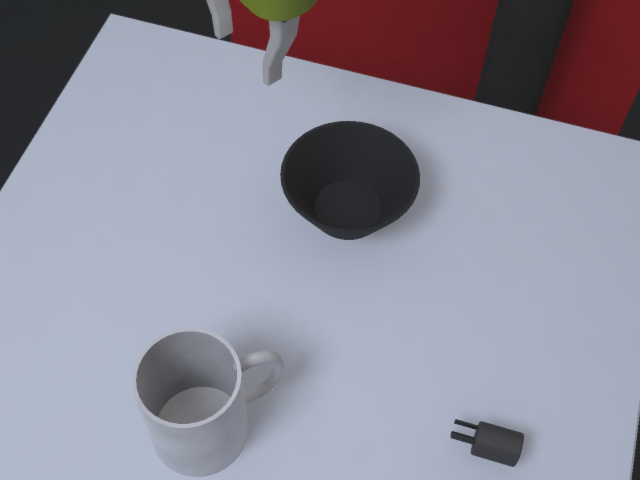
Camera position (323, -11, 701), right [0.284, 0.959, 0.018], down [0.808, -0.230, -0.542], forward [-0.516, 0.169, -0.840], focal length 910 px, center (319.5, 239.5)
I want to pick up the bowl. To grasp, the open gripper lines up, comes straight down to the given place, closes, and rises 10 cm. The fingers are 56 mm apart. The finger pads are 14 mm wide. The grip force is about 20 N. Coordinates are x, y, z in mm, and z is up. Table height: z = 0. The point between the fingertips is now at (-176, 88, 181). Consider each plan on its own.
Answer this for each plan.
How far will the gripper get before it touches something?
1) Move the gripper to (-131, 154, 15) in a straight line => About 142 mm
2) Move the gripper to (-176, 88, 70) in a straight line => All the way
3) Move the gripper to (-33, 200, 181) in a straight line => All the way
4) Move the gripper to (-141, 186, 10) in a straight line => About 170 mm
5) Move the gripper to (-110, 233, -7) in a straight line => About 173 mm
